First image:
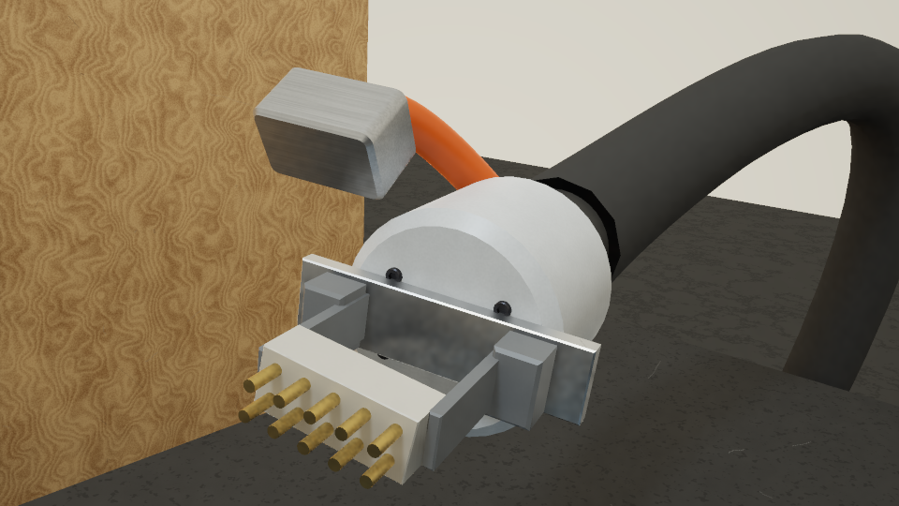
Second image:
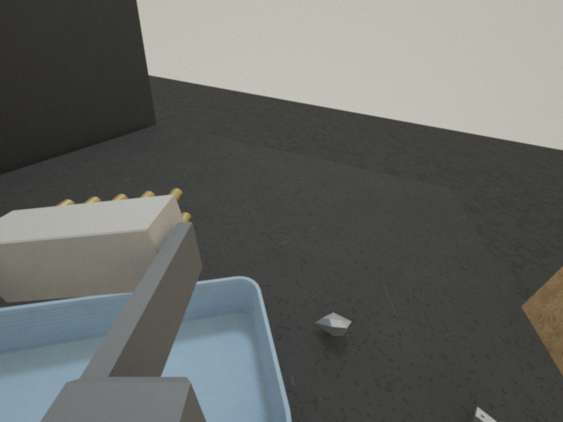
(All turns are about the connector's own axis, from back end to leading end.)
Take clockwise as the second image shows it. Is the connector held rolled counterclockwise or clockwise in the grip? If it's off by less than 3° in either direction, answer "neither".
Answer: counterclockwise
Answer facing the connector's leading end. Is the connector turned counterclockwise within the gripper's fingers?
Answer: no
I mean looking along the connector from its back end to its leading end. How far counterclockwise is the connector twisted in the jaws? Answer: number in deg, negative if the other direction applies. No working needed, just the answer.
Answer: 6.3
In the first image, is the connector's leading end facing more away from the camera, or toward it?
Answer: toward
